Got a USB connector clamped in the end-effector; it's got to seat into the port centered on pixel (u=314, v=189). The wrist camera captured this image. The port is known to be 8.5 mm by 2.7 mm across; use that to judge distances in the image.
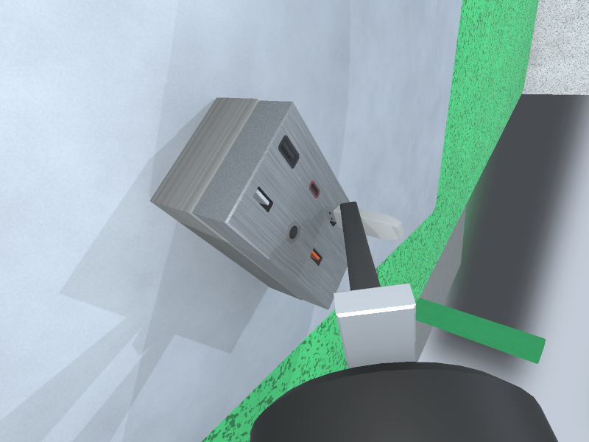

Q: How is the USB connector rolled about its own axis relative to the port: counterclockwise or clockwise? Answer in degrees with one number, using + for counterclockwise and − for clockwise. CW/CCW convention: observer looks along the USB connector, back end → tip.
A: -21
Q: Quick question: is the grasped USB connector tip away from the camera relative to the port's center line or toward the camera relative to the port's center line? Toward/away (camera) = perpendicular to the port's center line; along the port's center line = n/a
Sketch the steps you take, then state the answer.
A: Tip at [327, 213], port at [314, 189]
Gap along the axis ≈ 1.7 mm
Pushed straight in, it lands at [324, 212]
Its miss has a component of 14.1 px away from the camera
Scale that way ≈ 1.05 px/mm
Offset = 14.1 / 1.05 = 13.4 mm
=> away
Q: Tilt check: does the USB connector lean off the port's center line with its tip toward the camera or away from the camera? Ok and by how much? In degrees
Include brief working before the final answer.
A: Tip at [327, 213]
30 mm back along its center line: [380, 226]
If it were straight, that would be at [383, 226]
The difference has a component of 3.1 px toward the camera
At about 0.8 px/mm, that's 3.1 / 0.8 = 3.9 mm
Its back end leans asin(3.9 / 30) = 7° that way, so its tip points away from the camera
=> away, 7°
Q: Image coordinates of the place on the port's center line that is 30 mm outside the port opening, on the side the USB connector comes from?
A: [373, 201]
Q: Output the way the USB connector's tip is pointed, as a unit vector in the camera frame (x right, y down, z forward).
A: [-0.73, -0.20, 0.66]
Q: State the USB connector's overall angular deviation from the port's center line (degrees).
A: 7°
